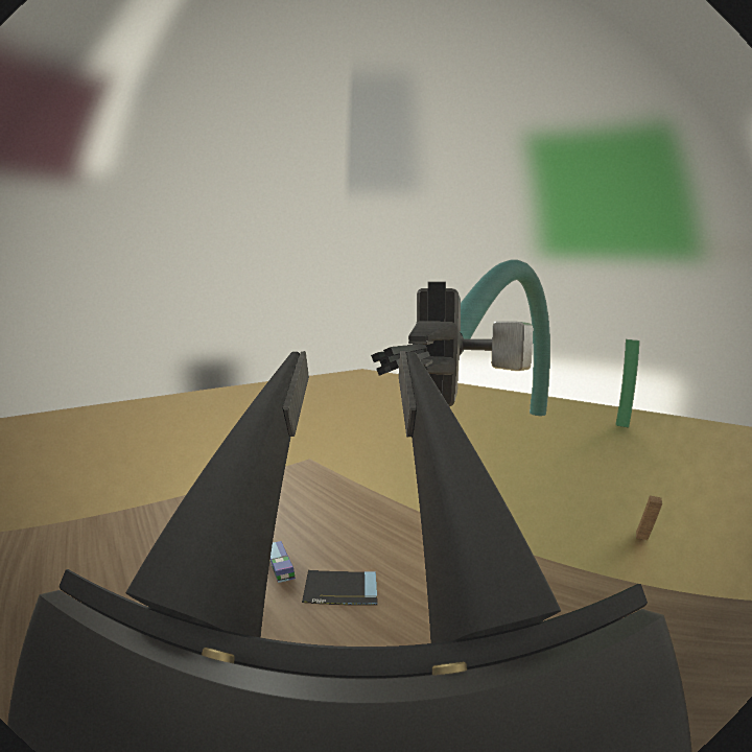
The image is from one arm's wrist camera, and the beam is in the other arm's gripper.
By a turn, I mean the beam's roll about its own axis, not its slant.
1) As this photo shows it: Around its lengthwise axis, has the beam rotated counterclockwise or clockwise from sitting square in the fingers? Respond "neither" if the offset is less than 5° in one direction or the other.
Counterclockwise
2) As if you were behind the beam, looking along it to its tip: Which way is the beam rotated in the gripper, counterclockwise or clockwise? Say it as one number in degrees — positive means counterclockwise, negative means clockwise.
-24
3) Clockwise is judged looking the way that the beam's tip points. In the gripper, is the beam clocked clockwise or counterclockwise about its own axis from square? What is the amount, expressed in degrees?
Clockwise, 24°
